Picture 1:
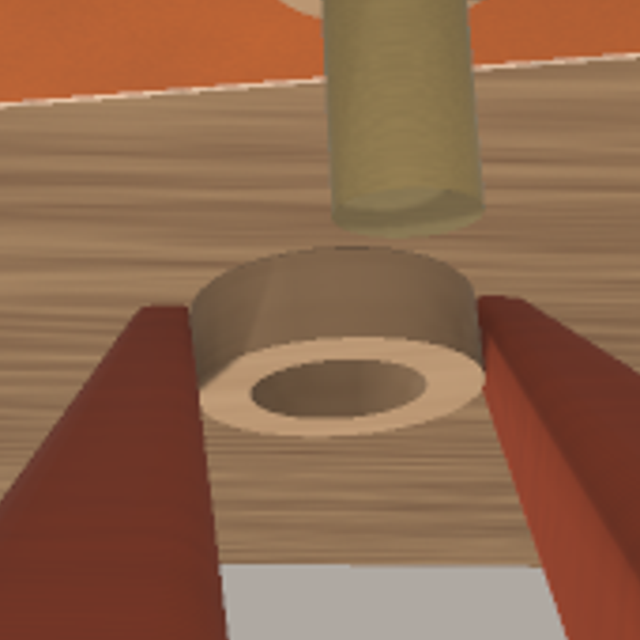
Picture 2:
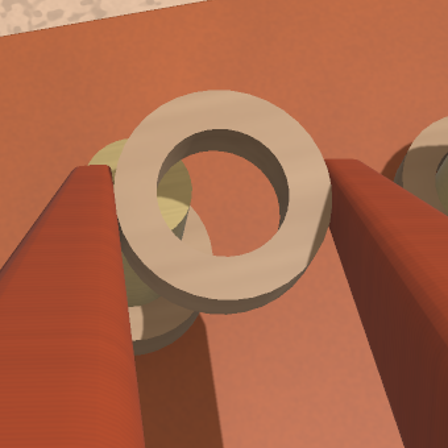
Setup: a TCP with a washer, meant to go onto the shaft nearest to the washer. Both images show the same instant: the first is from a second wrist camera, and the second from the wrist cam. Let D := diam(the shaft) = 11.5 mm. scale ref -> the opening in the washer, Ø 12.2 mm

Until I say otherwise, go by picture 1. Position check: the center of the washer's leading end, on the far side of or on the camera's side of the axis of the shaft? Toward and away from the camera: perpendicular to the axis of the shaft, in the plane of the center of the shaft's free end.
Camera's side

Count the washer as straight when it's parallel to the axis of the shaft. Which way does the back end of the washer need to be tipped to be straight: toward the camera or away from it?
The back end needs to be tipped away from the camera.

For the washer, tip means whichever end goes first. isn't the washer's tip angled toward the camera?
no

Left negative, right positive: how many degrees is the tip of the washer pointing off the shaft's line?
-2.0°

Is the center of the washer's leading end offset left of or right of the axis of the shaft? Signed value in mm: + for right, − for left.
-6.0
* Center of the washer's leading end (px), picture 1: (330, 302)
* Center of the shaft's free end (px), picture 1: (407, 213)
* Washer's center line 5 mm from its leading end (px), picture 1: (336, 370)
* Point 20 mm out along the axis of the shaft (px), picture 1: (425, 480)
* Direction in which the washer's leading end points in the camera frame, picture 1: [-0.02, -0.88, 0.48]
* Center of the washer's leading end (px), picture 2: (216, 211)
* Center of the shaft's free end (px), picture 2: (137, 188)
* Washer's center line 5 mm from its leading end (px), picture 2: (221, 196)
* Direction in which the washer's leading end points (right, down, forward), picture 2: [0.02, 0.42, 0.91]
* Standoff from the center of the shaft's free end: 8.7 mm
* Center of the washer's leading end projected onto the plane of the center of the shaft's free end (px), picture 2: (207, 243)
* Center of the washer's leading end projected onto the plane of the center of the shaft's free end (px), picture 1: (325, 186)
